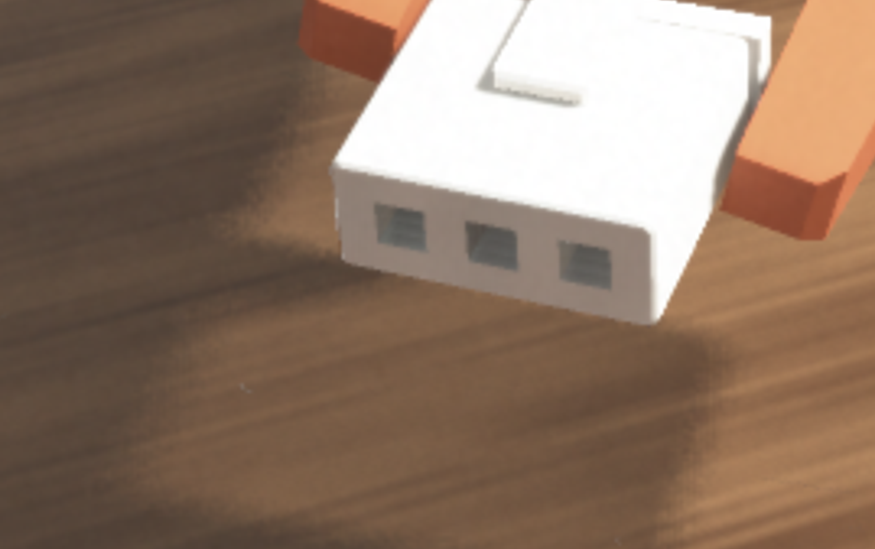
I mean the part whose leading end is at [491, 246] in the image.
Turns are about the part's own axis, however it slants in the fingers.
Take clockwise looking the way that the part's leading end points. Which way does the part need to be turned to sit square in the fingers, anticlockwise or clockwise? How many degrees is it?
Anticlockwise, 13°
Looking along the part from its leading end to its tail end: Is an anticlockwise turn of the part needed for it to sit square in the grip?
No
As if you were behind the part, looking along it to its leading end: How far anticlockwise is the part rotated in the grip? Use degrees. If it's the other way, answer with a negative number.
-13
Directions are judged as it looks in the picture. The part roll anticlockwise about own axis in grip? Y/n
Yes
